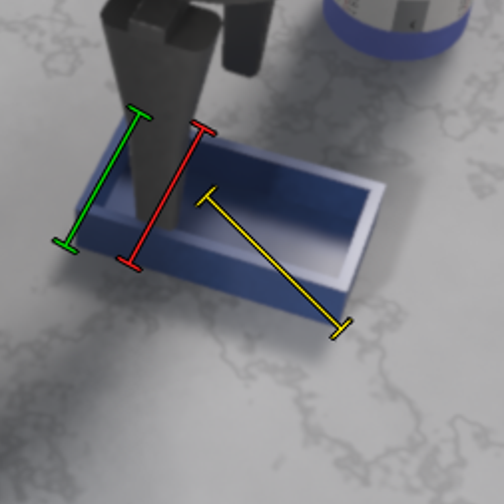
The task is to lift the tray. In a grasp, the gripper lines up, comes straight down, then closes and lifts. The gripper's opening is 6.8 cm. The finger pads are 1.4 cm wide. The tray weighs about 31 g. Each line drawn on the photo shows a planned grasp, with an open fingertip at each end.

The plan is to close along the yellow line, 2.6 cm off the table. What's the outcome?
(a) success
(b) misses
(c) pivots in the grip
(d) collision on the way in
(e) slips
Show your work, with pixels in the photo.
Open fingertips: [206, 196] and [341, 328]
Way in: clear.
Between the pads: nothing. They close 0.5 cm short of it.
Answer: b
